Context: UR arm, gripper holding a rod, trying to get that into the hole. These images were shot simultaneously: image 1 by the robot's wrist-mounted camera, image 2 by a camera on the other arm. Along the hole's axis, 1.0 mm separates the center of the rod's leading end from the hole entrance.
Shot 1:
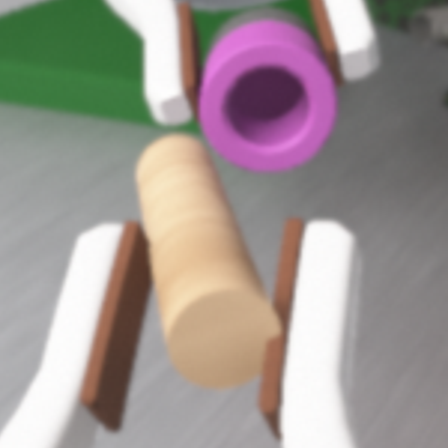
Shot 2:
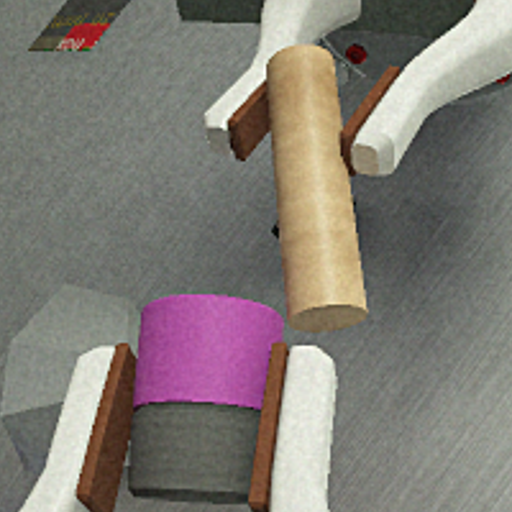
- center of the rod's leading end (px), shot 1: [176, 173]
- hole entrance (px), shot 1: [268, 109]
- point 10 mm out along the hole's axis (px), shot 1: [271, 134]
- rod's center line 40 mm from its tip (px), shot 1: [219, 322]
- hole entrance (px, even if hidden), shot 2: [212, 316]
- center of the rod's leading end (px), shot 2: [327, 318]
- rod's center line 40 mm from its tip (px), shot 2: [301, 82]
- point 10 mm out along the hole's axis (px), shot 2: [219, 245]
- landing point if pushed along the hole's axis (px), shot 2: [327, 326]
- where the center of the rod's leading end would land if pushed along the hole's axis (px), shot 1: [176, 170]

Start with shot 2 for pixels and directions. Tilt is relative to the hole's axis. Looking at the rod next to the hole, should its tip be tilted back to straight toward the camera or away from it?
Its tip should be tilted back away from the camera.

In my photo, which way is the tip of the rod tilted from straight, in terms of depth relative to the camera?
Toward the camera

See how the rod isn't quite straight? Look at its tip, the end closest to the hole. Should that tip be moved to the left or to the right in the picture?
Left

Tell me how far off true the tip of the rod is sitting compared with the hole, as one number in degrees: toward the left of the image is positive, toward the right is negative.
-9°

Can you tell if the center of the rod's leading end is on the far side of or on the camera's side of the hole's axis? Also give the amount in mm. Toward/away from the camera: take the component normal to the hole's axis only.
far side, 2 mm

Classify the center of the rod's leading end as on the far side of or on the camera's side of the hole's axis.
far side

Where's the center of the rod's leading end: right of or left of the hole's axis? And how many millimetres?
right, 15 mm

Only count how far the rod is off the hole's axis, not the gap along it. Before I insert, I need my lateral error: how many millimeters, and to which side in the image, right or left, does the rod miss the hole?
15 mm, right

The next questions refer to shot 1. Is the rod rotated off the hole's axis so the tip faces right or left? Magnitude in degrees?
left, 9 deg

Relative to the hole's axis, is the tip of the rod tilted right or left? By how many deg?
left, 9 deg
